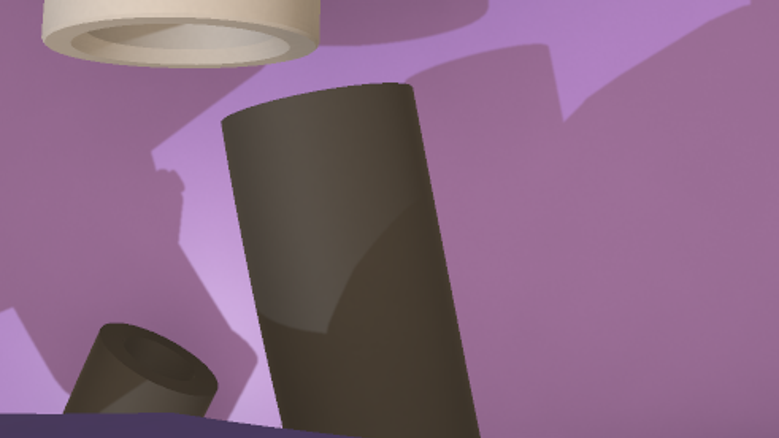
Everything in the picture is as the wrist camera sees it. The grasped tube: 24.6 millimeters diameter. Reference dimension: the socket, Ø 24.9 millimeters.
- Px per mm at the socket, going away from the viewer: 1.5
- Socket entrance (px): [180, 46]
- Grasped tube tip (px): [316, 105]
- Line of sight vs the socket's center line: 80 degrees
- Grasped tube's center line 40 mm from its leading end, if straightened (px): [320, 419]
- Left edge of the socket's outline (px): [87, 46]
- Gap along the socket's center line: 7.9 mm
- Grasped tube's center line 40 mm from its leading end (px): [378, 415]
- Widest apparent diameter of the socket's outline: 189 px
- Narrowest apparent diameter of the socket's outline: 35 px
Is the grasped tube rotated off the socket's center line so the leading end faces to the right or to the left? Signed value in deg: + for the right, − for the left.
-11
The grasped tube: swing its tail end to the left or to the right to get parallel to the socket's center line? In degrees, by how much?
Left, 11 degrees
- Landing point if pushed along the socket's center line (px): [318, 44]
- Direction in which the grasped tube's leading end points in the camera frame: [-0.19, -0.98, -0.01]
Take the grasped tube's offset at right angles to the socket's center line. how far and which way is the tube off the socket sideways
17.8 mm right
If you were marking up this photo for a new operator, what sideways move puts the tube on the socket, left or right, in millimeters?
Left, 17.8 mm
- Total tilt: 11 degrees
